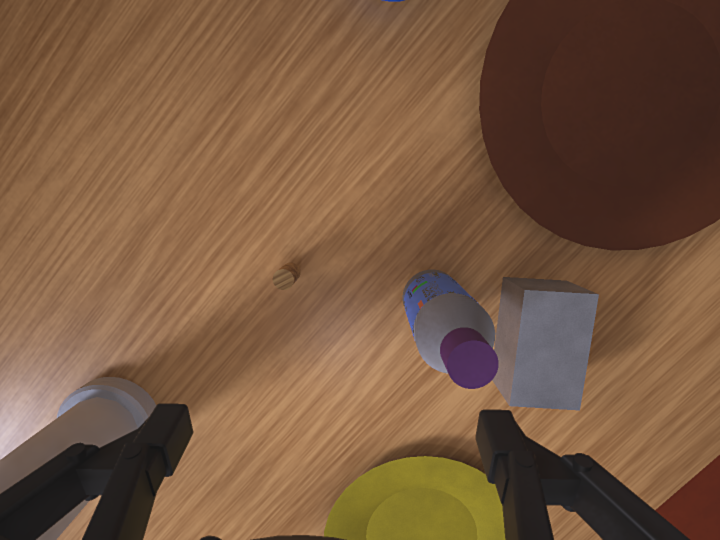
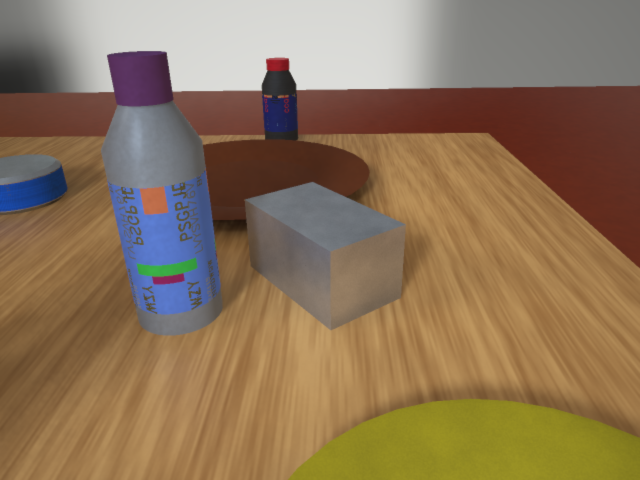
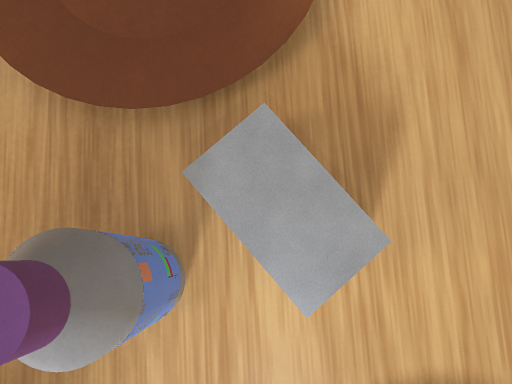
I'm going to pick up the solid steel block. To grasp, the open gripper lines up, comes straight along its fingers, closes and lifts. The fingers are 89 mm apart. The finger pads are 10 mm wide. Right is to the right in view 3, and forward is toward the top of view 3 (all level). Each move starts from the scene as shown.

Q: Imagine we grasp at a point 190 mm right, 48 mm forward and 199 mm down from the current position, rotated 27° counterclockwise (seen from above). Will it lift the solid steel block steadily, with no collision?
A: No.

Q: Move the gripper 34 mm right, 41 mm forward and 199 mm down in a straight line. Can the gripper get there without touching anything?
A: No

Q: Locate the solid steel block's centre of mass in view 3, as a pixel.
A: [282, 211]
